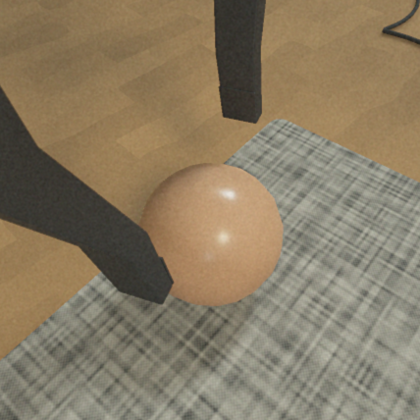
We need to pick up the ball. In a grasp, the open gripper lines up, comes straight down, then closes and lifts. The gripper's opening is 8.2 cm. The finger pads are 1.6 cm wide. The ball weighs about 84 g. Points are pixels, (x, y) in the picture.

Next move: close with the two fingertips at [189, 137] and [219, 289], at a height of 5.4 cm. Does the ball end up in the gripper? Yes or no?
No
